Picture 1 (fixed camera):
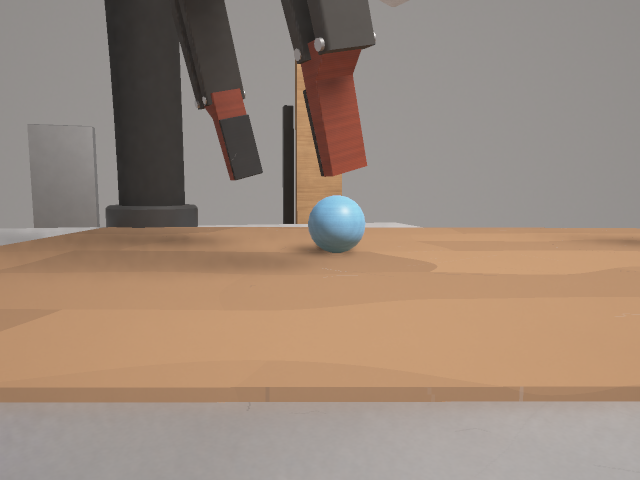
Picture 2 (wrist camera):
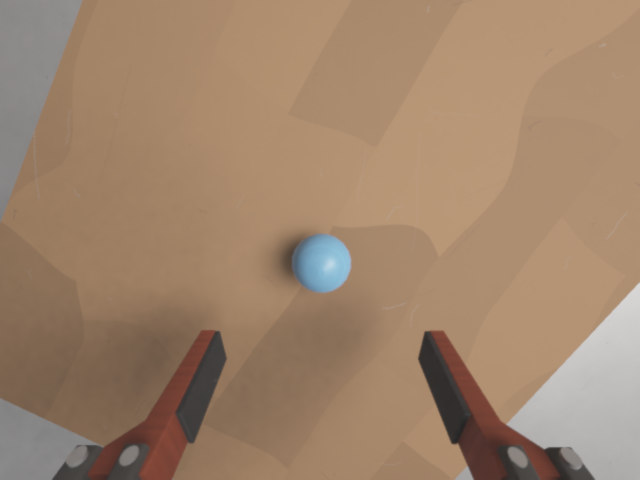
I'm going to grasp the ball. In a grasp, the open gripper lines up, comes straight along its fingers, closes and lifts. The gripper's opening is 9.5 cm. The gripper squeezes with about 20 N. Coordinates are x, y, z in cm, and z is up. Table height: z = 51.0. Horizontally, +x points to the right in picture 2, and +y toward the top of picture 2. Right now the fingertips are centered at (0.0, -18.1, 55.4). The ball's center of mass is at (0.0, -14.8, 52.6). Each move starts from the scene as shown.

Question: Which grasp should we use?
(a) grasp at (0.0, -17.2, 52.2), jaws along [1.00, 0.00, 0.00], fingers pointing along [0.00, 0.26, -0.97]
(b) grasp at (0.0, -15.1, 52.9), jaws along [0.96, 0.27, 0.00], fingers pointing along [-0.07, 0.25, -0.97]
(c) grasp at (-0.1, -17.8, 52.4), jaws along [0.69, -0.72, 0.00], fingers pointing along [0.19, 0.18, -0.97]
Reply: (b)
